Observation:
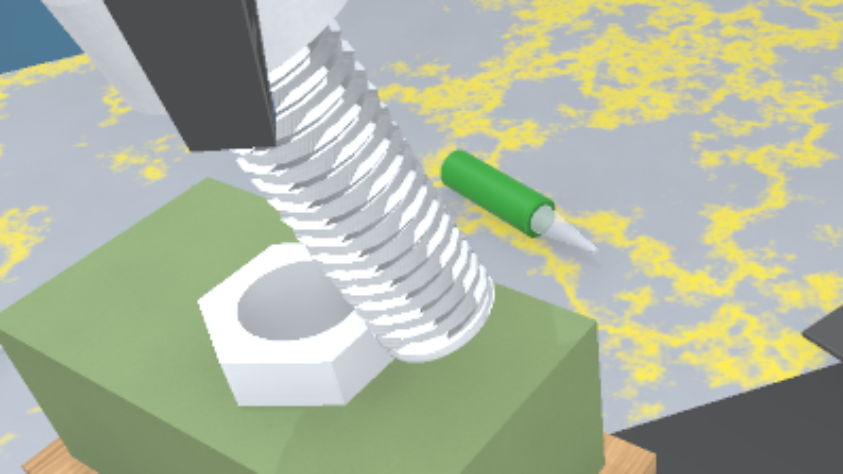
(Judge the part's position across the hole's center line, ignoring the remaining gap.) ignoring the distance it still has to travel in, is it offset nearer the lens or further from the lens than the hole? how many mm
nearer the lens, 19.0 mm
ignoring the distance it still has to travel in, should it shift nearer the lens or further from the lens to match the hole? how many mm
further from the lens, 19.0 mm
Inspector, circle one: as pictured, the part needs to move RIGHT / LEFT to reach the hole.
Left
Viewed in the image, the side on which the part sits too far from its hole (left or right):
Right
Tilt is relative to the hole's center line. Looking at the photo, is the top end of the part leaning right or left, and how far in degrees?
Left, 17.6°
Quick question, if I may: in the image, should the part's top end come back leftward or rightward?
It should come back 17.6° rightward.
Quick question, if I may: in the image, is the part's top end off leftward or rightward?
It is off 17.6° leftward.
